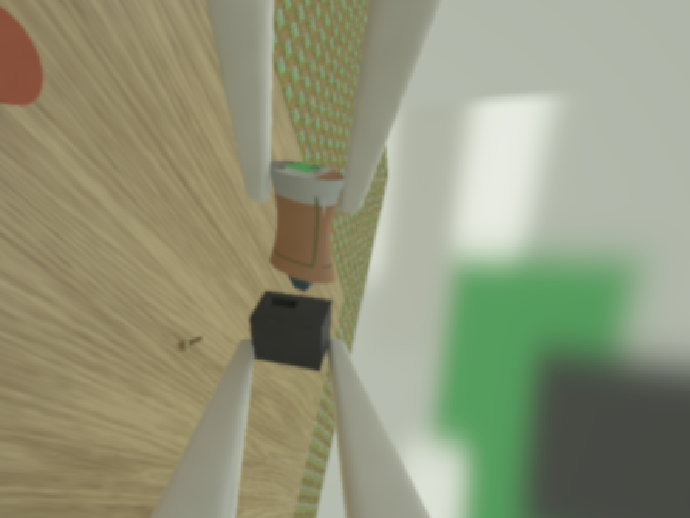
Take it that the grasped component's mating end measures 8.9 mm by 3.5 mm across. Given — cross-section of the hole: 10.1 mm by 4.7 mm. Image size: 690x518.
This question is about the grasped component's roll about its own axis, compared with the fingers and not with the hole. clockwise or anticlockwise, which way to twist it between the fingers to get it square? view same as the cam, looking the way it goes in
anticlockwise

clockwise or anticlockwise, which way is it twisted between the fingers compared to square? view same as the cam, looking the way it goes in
clockwise

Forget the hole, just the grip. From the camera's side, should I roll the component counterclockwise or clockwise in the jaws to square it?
counterclockwise

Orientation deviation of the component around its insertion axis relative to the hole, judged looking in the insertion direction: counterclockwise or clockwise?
clockwise

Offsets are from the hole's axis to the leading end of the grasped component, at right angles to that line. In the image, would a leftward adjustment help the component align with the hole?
Yes

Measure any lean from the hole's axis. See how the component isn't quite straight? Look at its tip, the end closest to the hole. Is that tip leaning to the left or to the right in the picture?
Left

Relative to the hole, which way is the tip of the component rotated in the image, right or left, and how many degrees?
Left, 2 degrees

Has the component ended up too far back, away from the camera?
No
